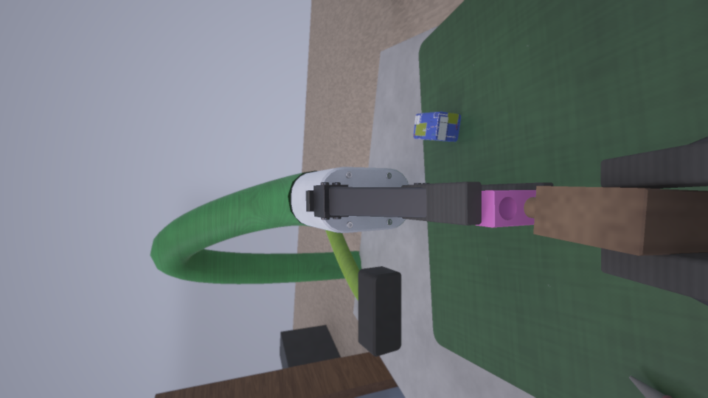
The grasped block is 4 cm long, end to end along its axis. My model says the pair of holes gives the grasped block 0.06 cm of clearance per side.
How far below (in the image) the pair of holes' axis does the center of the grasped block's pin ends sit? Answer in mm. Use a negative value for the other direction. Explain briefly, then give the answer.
Leading end at (557, 207), pair of holes at (531, 207)
Gap along the axis ≈ 6.5 mm
Pushed straight in, it lands at (541, 207)
Its miss has a component of 0.7 px toward the top of the picture
Scale that way ≈ 2.61 px/mm
Offset = 0.7 / 2.61 = 0.3 mm
Answer: -0.3
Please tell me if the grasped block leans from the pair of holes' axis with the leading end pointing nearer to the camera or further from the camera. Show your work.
If it were straight, the grasped block would be seen about 54° from end-on
It's seen about 49° from end-on
Its rear end leans 54 - 49 = 5° nearer to the camera, so its leading end points further from the camera
Answer: further
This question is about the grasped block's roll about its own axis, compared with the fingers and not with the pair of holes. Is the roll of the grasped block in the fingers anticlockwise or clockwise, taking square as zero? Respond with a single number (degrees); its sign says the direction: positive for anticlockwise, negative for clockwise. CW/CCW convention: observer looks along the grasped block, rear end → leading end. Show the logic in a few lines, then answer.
Across its leading end, its midline runs from (557, 217) to (558, 197)
Square in the fingers, that would run from (557, 217) to (558, 197)
So it's rolled about 0°
Answer: 0
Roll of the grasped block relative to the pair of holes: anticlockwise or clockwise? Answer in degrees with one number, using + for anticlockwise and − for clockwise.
-2
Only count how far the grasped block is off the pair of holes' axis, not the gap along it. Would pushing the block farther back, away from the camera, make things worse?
Yes
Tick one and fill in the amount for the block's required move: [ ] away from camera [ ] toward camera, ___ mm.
Toward camera, 5.0 mm
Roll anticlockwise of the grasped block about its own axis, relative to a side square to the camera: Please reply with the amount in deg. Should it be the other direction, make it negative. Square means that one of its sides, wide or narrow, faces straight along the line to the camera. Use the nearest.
+4
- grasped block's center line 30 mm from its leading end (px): (657, 217)
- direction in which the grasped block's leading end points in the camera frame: [-0.25, -0.06, 0.97]
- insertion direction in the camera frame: [-0.35, -0.01, 0.94]
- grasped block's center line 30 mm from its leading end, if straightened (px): (664, 211)
